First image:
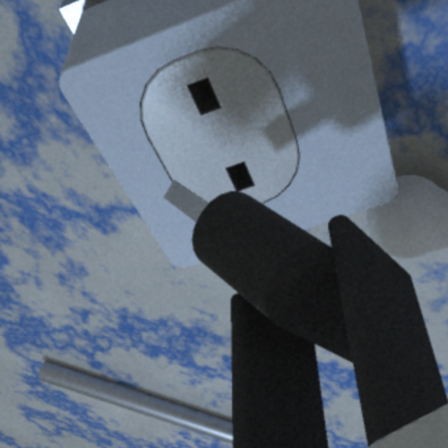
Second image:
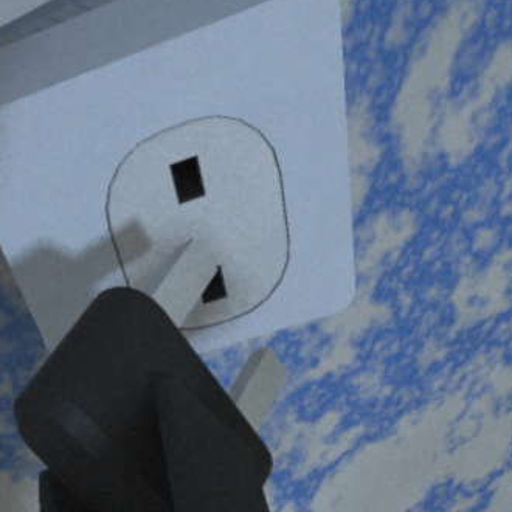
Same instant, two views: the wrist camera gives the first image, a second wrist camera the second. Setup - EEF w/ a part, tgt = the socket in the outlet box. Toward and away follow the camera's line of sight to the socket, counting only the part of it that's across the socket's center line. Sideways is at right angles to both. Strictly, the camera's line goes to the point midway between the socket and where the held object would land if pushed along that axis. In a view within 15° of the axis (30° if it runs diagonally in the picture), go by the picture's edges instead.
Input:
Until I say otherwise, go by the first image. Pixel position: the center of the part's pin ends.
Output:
(218, 219)
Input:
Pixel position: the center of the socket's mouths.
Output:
(223, 139)
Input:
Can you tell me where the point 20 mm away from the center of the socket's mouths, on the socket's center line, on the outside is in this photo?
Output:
(225, 187)
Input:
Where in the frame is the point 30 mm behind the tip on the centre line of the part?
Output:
(303, 281)
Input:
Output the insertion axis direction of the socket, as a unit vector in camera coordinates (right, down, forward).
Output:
[-0.10, -0.76, 0.64]
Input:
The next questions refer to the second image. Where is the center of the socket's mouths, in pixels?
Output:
(200, 235)
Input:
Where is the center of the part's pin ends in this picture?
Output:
(236, 310)
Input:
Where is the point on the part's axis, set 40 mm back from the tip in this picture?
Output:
(128, 484)
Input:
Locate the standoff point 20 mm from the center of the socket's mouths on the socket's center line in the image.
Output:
(215, 290)
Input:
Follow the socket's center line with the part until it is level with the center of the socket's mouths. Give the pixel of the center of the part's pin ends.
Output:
(211, 227)
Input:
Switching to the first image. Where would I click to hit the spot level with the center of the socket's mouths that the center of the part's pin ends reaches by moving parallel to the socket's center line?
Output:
(216, 146)
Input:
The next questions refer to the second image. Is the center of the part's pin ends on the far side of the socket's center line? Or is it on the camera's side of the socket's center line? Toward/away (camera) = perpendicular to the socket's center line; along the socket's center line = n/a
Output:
Camera's side
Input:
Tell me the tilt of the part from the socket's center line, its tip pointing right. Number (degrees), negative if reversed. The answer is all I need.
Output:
+32
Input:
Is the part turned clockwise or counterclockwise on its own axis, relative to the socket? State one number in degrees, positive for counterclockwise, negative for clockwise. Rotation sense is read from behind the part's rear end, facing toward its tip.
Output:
+25
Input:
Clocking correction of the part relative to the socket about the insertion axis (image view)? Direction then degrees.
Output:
CW 25 deg
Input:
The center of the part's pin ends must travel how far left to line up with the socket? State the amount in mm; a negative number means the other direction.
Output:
+2.4
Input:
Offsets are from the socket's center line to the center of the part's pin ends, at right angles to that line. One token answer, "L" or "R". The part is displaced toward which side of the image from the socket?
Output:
R
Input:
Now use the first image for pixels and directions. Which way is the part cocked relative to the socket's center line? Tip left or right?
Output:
Left
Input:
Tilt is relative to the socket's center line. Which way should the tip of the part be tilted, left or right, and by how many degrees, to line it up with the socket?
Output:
Right, 30 degrees
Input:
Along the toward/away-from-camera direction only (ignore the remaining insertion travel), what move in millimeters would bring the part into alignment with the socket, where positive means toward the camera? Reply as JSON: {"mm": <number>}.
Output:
{"mm": 1.8}
